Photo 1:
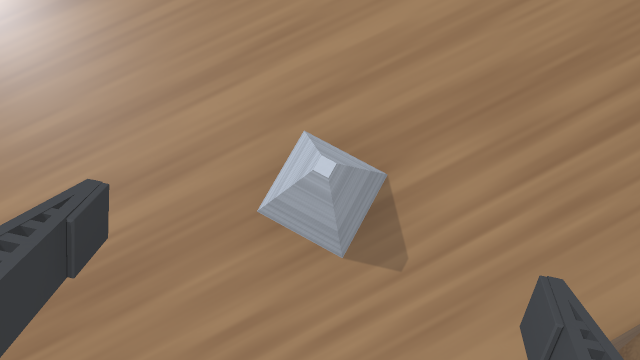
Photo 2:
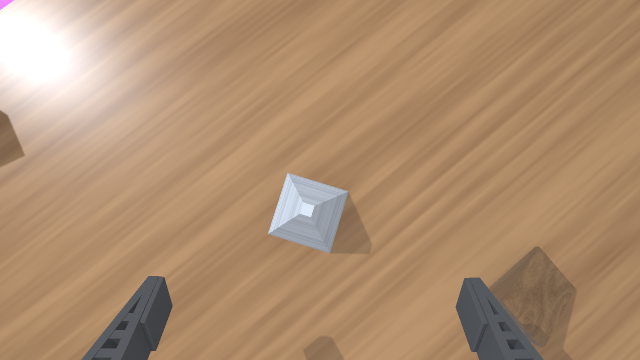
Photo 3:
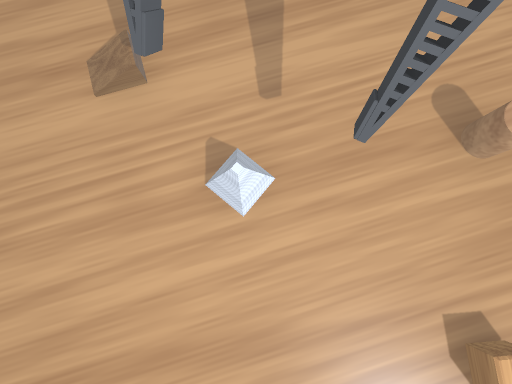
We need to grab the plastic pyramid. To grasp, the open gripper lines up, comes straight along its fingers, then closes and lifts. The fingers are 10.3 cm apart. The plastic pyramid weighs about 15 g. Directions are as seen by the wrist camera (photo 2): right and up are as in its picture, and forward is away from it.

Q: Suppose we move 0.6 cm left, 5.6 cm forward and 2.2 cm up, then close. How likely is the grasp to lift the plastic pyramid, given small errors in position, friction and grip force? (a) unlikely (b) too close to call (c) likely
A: b

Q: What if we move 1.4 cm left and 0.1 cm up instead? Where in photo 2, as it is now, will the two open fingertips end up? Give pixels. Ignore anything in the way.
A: (129, 288) and (419, 290)

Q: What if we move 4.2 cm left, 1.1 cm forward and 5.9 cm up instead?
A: (71, 129) and (340, 131)
